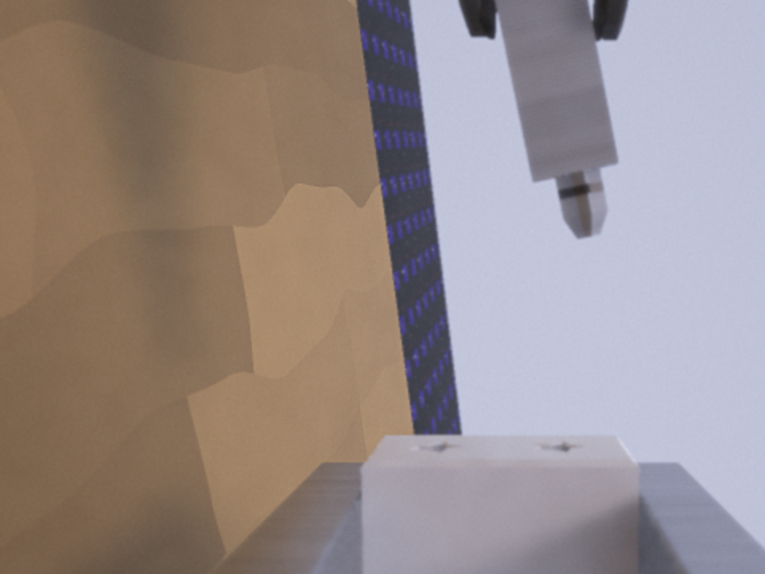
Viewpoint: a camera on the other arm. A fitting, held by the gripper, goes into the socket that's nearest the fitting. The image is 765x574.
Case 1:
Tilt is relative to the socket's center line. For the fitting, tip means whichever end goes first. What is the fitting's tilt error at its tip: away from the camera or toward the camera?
The tip is off by 4.2° away from the camera.
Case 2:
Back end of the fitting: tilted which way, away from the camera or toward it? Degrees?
Toward the camera, 4.2°
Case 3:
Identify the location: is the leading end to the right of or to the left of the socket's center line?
Right
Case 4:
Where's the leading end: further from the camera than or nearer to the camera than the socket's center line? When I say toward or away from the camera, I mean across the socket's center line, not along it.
Nearer
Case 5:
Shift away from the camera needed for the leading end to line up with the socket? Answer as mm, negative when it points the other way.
2
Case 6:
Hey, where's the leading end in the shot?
[587, 237]
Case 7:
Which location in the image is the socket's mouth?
[556, 446]
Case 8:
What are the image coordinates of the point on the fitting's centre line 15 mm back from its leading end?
[562, 109]
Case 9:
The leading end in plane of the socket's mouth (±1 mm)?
No
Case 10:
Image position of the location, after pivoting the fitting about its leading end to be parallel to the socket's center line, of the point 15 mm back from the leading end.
[588, 107]
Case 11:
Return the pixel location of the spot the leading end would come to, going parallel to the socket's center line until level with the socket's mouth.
[585, 450]
